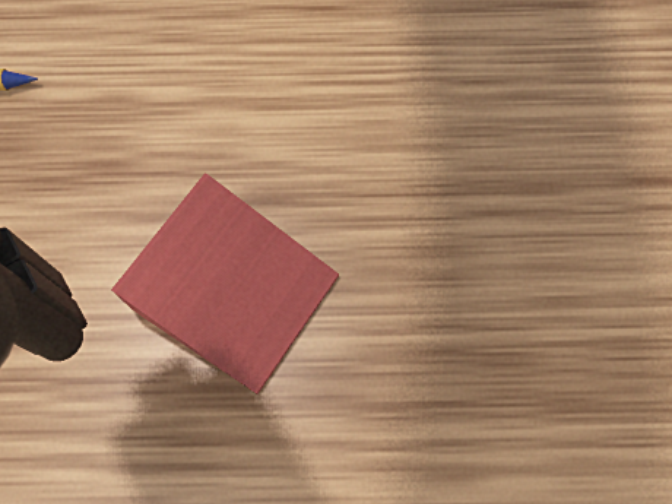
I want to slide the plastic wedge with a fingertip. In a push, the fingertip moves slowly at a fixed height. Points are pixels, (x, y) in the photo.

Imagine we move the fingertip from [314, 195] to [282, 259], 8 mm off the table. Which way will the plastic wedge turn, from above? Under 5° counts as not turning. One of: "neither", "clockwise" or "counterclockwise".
clockwise
